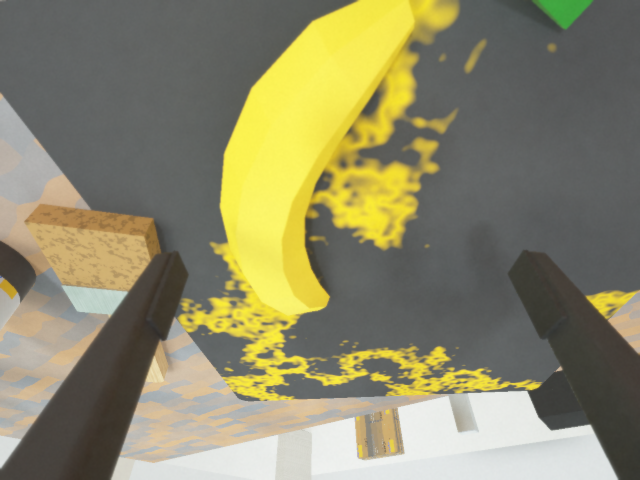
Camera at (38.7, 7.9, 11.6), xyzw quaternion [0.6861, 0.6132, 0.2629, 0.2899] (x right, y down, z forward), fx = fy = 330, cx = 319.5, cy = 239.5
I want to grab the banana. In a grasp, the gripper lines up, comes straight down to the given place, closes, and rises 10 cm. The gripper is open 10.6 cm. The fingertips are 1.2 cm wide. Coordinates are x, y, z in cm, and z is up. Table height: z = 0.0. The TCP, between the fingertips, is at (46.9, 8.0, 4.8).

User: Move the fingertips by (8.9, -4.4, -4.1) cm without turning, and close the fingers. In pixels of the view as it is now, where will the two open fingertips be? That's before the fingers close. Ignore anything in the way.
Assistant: (192, 310) and (366, 310)

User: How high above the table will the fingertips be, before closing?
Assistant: 0.7 cm

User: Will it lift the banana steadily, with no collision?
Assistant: No.

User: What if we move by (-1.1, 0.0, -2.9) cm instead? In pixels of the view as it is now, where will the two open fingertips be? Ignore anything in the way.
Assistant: (194, 180) and (490, 179)

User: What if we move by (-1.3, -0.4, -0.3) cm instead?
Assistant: (157, 227) and (510, 226)

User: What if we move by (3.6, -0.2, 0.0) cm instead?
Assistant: (215, 321) and (480, 320)

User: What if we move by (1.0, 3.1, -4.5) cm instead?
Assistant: (291, 190) and (537, 190)

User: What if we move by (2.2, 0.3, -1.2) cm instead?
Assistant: (223, 275) and (493, 274)

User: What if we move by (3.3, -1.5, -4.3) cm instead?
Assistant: (206, 240) and (424, 239)
